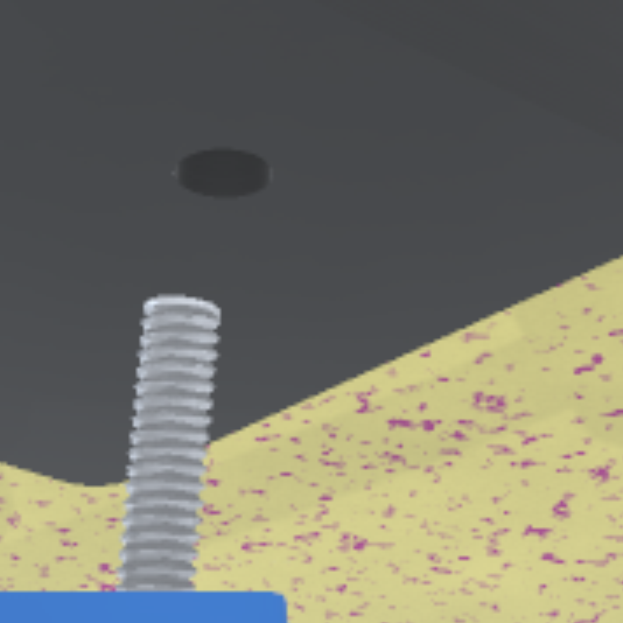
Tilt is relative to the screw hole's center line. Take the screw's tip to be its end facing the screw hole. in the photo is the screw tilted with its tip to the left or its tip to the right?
right
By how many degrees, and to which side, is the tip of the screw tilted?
4° to the right
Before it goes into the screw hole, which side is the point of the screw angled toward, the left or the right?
It's angled toward the right.
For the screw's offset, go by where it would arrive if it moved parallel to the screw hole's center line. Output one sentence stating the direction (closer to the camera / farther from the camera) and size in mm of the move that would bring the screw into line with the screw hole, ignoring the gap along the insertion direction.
Move it 4.8 mm farther from the camera.
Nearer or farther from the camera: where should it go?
farther
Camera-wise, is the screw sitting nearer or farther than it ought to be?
nearer
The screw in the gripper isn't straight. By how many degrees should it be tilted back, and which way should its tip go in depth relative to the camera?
10°, tip away from the camera
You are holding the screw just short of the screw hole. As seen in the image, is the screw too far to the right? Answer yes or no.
No
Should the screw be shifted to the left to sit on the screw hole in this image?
No
